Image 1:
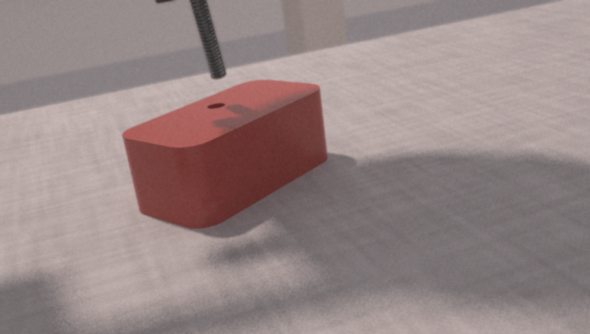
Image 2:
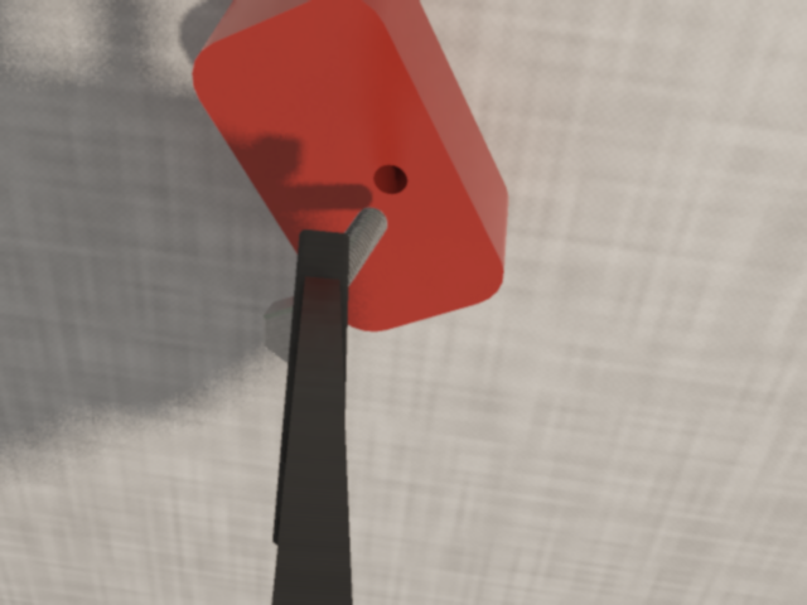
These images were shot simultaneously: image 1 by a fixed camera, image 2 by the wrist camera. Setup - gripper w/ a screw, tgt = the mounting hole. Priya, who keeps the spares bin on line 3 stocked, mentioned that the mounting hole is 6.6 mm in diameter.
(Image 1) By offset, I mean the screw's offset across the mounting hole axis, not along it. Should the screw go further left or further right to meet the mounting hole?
left
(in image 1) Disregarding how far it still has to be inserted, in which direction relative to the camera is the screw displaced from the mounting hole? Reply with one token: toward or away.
toward
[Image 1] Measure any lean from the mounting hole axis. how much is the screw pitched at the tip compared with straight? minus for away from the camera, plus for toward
-11°
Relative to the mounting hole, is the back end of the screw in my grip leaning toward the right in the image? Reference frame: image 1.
No
